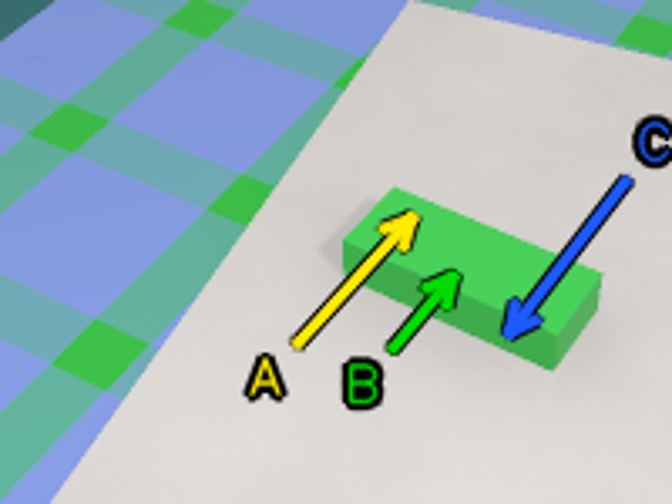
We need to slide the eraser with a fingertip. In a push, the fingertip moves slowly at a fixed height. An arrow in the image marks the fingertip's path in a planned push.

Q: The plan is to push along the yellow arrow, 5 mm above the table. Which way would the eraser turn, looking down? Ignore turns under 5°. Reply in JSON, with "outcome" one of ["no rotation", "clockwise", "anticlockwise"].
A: {"outcome": "clockwise"}
